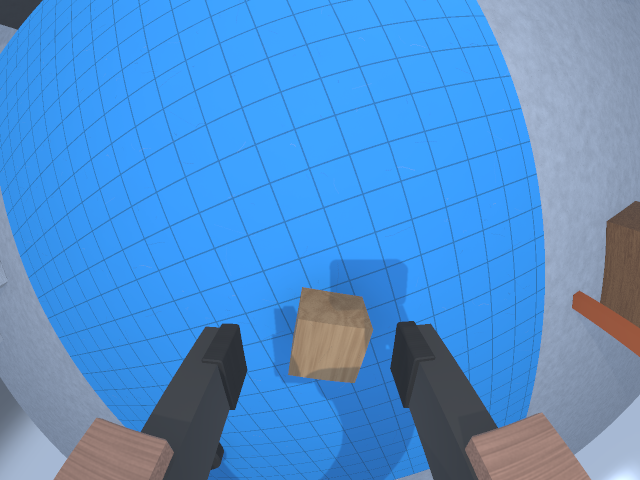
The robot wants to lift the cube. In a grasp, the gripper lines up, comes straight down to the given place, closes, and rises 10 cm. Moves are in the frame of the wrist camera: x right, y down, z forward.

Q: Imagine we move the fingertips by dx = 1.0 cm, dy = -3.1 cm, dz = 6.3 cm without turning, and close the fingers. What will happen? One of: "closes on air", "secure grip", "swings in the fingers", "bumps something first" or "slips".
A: closes on air

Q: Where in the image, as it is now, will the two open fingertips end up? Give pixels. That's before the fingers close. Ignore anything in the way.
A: (285, 263) and (384, 261)

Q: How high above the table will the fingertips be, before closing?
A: 2.1 cm

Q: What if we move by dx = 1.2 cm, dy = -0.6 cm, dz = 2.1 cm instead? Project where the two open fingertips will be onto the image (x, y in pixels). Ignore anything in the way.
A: (279, 321) and (407, 317)

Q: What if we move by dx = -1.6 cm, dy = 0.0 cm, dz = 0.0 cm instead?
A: (207, 345) and (354, 348)
